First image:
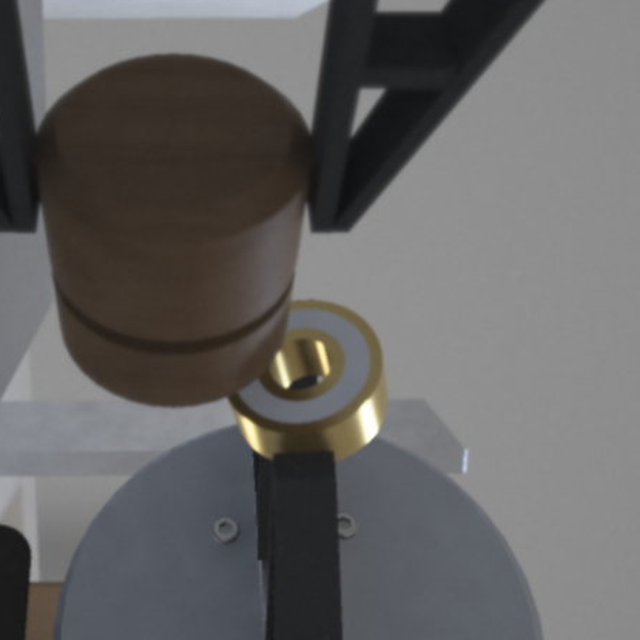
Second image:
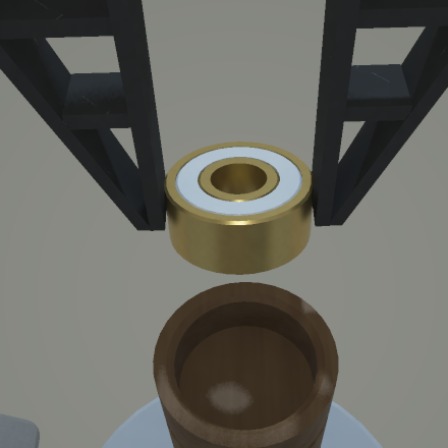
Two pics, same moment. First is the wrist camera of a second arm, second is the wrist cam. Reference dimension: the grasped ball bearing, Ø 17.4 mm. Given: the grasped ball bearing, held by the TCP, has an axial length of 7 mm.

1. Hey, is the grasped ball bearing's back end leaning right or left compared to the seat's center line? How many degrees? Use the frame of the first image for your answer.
15 degrees right

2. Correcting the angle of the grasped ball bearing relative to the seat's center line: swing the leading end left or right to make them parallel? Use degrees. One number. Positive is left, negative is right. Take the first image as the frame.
-15

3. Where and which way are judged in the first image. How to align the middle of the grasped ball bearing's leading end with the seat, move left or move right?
left

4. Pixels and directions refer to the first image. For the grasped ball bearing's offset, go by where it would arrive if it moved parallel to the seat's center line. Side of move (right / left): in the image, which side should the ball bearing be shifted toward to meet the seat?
Left

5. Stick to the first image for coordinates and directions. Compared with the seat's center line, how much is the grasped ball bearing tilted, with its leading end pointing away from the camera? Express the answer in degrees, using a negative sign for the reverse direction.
-2

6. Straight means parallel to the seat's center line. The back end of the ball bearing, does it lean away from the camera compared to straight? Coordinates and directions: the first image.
Yes
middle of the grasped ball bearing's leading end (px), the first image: [300, 363]
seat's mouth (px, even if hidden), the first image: [173, 312]
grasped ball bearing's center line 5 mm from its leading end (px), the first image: [307, 388]
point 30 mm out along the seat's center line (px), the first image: [173, 461]
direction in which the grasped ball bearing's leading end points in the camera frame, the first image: [-0.26, -0.61, -0.75]
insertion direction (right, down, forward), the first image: [0.00, -0.63, -0.78]
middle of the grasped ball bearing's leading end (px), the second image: [239, 228]
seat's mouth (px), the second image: [245, 358]
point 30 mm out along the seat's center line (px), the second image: [242, 197]
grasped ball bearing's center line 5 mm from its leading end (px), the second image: [239, 194]
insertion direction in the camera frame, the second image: [0.02, 0.54, 0.84]
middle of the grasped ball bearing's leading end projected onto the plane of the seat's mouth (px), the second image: [240, 268]
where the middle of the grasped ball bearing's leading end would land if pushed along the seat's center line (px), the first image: [309, 314]
